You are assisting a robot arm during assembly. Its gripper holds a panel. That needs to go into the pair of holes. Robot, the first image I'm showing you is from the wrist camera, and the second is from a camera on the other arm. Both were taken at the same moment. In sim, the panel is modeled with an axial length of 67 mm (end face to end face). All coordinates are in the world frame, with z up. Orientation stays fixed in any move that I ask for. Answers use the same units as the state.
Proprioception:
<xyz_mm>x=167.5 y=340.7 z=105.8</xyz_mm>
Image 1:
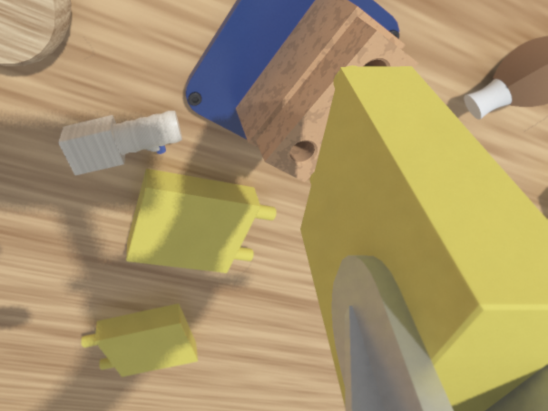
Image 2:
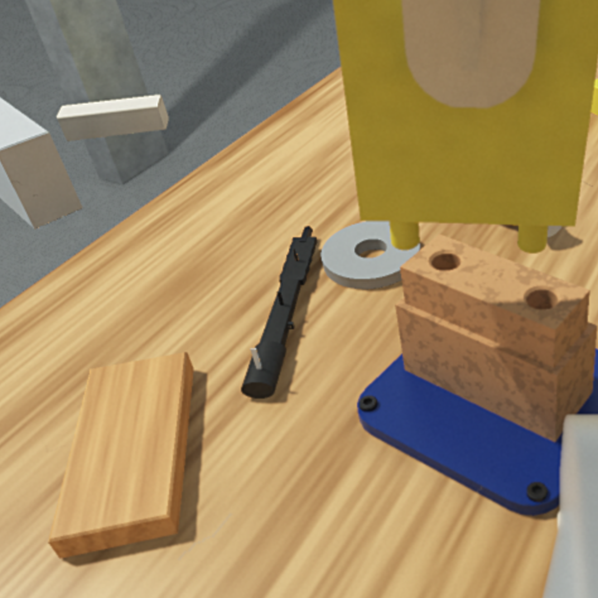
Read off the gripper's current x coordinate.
167.5
